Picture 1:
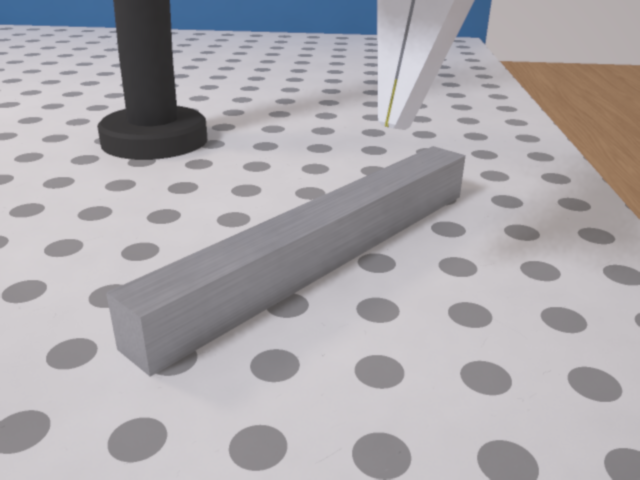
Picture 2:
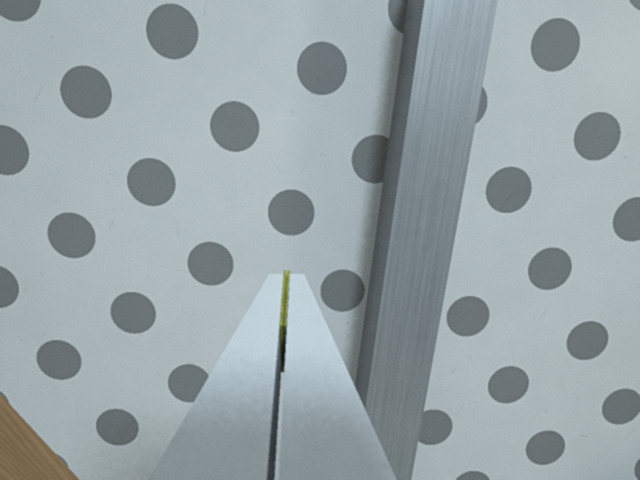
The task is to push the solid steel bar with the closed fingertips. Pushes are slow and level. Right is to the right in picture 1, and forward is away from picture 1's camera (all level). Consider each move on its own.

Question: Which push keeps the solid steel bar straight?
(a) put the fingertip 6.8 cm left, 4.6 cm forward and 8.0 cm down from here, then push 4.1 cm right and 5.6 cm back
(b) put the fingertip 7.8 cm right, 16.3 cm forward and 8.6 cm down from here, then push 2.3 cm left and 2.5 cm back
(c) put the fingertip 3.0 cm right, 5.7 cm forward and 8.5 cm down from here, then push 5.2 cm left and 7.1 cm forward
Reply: (b)

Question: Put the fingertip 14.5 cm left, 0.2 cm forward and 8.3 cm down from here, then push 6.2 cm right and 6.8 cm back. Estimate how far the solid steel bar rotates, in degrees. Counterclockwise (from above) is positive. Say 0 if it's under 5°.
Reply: 20

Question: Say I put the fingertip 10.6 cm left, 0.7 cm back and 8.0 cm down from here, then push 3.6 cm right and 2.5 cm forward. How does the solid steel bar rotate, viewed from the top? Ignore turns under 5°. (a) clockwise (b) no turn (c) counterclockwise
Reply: b
